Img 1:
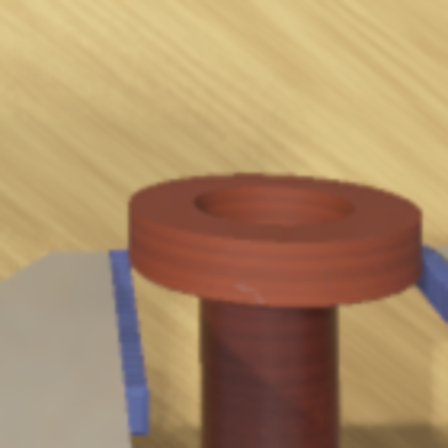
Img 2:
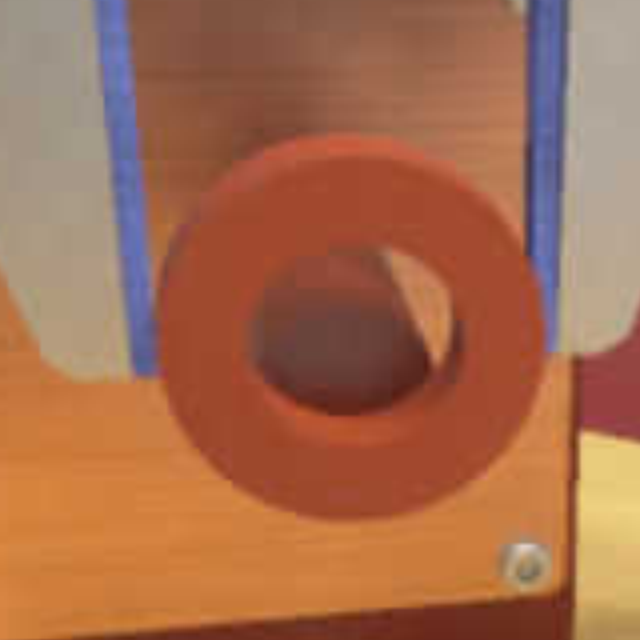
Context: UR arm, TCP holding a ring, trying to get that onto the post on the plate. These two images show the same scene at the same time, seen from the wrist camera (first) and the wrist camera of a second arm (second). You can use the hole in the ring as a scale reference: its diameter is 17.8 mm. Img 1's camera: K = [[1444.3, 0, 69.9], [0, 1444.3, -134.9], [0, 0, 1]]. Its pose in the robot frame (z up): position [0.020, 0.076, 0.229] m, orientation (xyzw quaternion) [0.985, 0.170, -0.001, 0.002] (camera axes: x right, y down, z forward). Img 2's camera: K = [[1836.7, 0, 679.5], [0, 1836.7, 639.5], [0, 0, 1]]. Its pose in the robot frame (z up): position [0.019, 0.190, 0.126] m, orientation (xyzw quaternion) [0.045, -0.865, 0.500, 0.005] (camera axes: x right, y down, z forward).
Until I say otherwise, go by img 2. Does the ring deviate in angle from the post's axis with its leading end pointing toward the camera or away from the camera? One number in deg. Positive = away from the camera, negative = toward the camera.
+0.3

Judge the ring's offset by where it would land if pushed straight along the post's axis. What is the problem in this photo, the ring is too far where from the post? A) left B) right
B

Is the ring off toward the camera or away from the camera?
toward the camera

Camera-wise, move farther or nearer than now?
Farther
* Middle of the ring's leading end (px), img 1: (273, 263)
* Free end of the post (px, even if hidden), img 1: (267, 251)
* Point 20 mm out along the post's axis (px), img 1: (265, 78)
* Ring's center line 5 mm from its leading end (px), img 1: (273, 218)
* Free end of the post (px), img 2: (347, 392)
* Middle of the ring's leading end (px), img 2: (348, 320)
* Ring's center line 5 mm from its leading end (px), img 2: (355, 341)
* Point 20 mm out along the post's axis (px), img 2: (380, 489)
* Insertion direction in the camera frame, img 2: [-0.28, -0.49, 0.82]
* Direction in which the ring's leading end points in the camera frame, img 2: [-0.26, -0.50, 0.83]
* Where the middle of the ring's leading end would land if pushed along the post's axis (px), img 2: (348, 318)
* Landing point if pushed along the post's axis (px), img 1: (273, 268)
